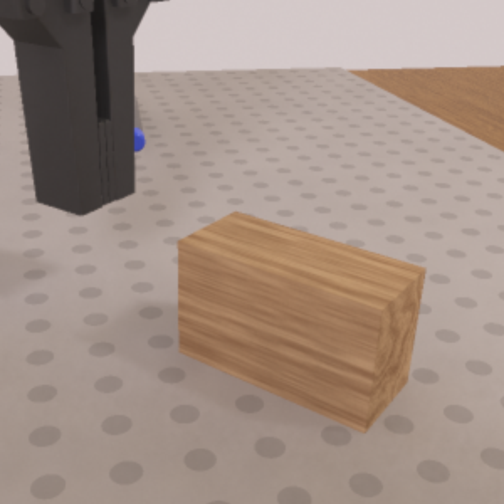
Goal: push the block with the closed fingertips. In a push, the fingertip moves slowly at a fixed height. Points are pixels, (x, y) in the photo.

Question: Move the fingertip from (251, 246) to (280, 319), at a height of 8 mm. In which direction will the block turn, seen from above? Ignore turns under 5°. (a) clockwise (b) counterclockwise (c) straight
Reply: b
